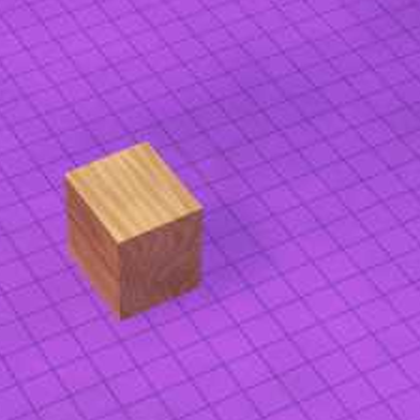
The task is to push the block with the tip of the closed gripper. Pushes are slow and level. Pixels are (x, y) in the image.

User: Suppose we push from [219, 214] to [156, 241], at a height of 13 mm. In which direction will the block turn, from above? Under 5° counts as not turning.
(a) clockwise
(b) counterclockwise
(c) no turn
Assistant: c

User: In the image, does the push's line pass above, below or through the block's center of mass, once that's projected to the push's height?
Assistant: Through it

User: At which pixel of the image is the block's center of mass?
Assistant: [133, 231]

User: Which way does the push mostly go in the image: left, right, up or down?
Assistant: left
